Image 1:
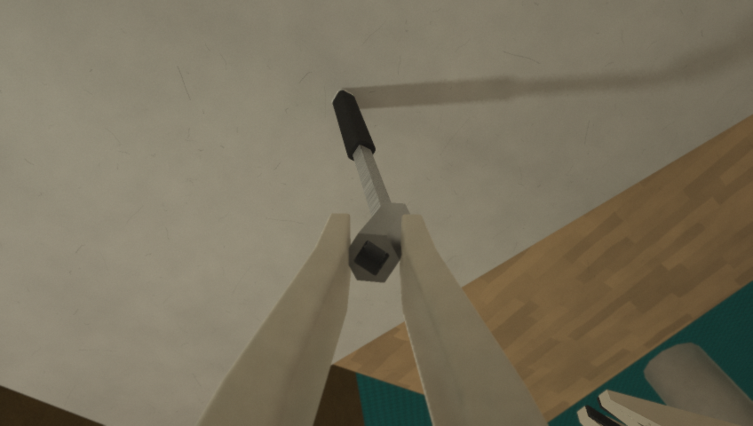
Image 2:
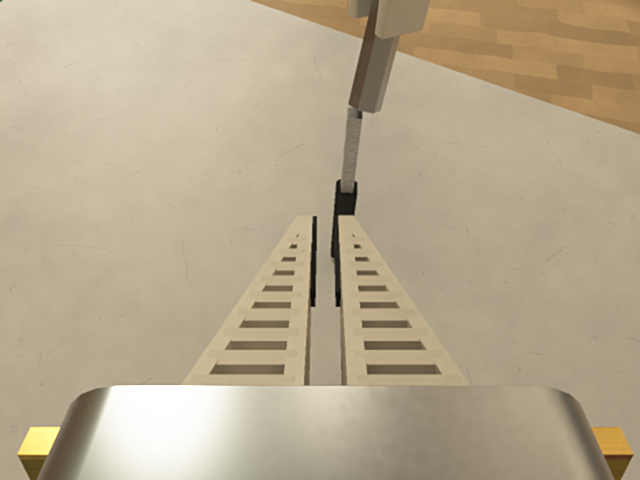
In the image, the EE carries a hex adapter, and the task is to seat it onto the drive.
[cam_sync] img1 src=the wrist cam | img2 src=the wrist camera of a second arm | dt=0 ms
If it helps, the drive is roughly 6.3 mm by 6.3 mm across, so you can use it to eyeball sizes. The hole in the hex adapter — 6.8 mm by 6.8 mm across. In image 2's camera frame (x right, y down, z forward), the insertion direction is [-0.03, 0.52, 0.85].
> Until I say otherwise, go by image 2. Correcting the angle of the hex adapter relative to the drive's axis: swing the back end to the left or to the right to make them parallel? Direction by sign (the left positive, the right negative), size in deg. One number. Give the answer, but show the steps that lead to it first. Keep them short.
Leading end at (364, 108)
20 mm back along its center line: (376, 59)
If it were straight, that would be at (369, 71)
The difference has a component of 6.1 px to the right
At about 2.56 px/mm, that's 6.1 / 2.56 = 2.4 mm
Its back end leans asin(2.4 / 20) = 7° that way, so its leading end points to the left
Answer: 7
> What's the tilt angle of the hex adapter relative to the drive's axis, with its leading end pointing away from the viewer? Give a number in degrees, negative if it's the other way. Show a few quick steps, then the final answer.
If it were straight, the hex adapter would be seen about 44° from end-on
It's seen about 75° from end-on
Its back end leans 75 - 44 = 31° away from the viewer, so its leading end points toward the viewer
Answer: -31
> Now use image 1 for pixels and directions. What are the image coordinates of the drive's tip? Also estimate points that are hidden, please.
(385, 221)
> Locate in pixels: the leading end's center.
(394, 220)
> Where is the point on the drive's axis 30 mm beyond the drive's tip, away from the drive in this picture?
(406, 280)
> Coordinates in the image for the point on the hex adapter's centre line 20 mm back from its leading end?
(385, 234)
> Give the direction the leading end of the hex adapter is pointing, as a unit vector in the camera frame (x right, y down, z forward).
[0.16, -0.18, 0.97]
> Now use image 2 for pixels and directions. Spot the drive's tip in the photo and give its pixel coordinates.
(354, 113)
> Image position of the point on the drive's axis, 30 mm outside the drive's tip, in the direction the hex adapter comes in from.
(361, 56)
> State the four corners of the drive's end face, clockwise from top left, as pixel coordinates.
(347, 107), (362, 107), (362, 119), (347, 118)
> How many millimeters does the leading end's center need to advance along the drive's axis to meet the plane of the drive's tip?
3.5 mm
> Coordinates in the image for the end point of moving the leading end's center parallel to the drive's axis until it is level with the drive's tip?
(363, 114)
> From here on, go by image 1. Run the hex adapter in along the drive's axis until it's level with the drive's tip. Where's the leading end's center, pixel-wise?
(391, 214)
